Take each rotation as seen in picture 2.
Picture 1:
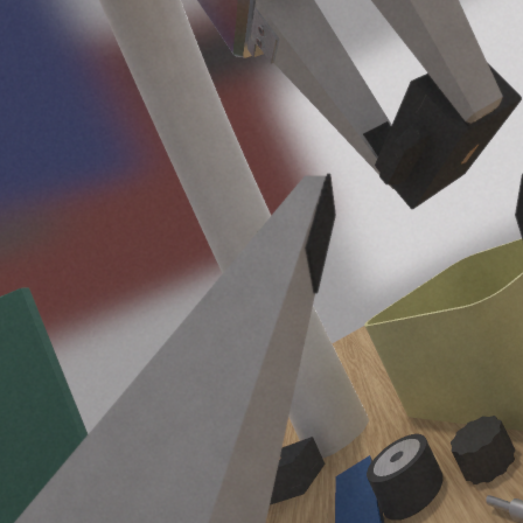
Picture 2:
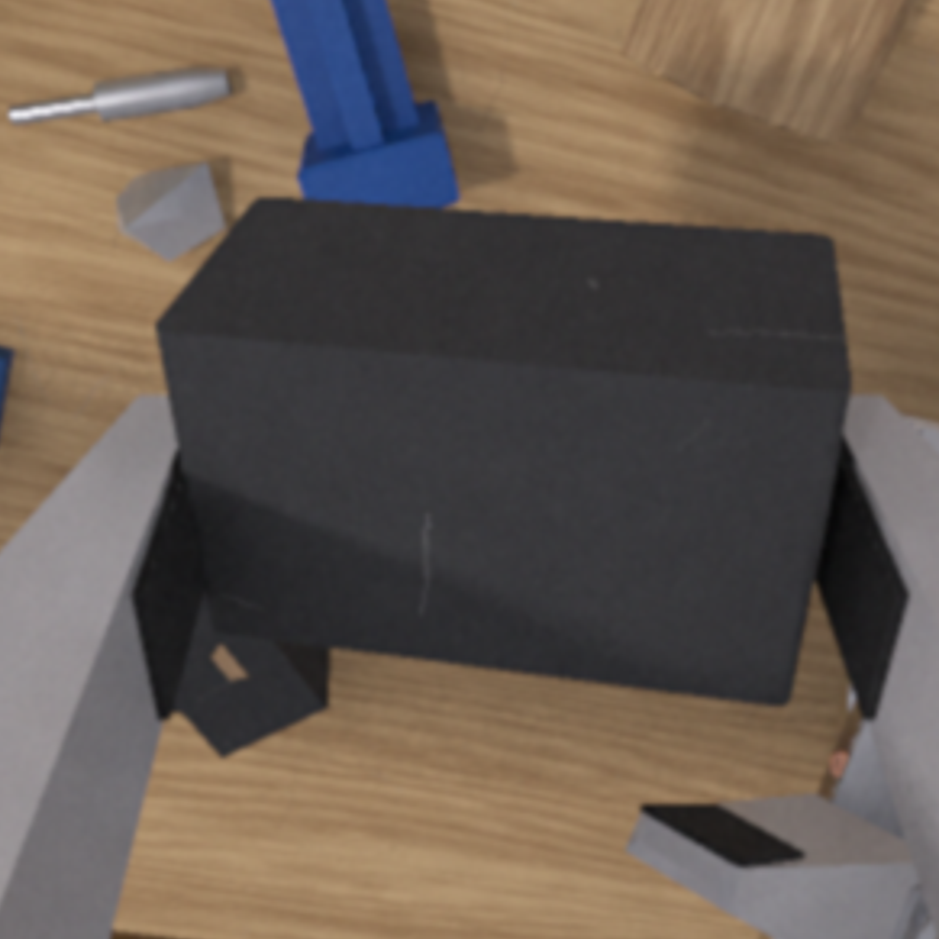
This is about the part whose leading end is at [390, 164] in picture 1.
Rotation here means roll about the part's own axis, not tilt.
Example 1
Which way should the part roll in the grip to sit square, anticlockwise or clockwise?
anticlockwise

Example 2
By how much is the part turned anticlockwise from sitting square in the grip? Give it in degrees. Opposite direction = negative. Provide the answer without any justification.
-11
